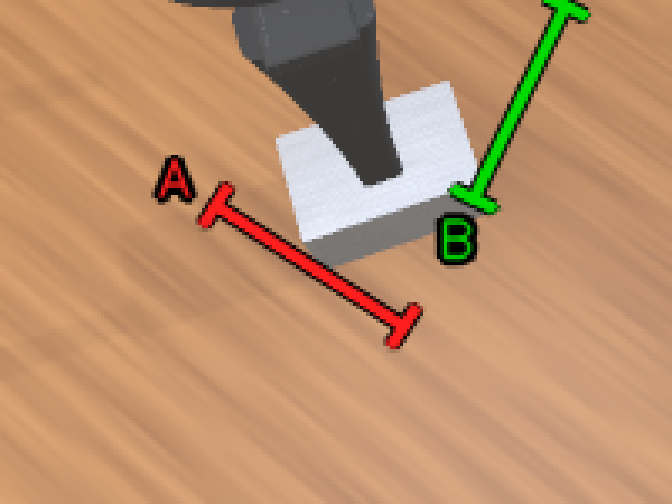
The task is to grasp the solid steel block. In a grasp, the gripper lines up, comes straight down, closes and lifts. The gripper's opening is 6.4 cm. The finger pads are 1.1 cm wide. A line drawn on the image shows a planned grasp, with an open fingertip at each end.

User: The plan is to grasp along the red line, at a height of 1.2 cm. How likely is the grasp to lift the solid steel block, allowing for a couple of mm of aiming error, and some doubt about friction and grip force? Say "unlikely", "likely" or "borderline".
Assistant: unlikely
